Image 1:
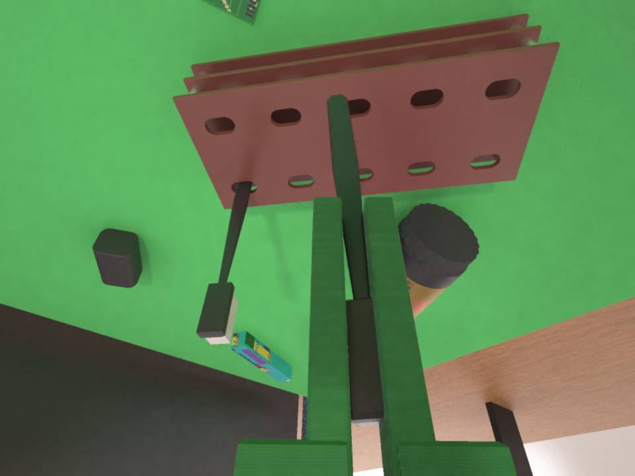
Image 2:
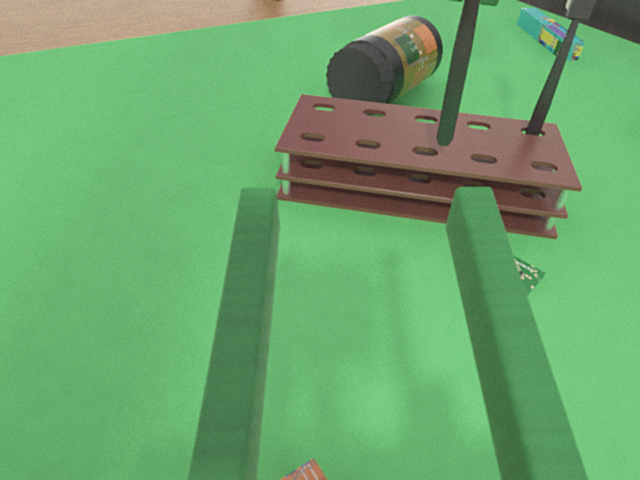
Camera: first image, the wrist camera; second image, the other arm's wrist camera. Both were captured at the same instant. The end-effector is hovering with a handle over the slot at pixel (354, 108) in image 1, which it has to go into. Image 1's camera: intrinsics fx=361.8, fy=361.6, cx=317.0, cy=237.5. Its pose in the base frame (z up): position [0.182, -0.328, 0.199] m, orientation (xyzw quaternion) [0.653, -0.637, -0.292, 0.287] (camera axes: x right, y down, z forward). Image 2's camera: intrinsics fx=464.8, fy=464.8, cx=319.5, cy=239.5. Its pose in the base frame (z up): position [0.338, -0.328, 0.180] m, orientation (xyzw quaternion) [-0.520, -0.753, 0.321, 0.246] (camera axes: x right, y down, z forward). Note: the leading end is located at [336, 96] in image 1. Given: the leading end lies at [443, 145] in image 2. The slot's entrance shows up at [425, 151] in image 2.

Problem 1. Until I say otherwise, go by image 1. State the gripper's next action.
Swing the handle's back end 2 degrees to the left, pivoting on its leading end. Move the handle 7.7 mm to the right and 13.9 mm further from the camera. Then guide it straight in.

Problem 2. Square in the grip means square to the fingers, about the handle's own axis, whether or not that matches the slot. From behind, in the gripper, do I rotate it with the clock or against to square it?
with
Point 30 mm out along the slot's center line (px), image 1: [358, 145]
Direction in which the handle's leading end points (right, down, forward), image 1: [-0.02, -0.73, 0.68]
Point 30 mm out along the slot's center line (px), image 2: [435, 103]
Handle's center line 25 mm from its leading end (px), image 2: [451, 101]
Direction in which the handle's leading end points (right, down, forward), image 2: [0.01, 0.73, 0.68]
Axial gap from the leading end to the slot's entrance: 13.3 mm
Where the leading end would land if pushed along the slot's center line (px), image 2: [438, 165]
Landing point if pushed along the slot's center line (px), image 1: [335, 82]
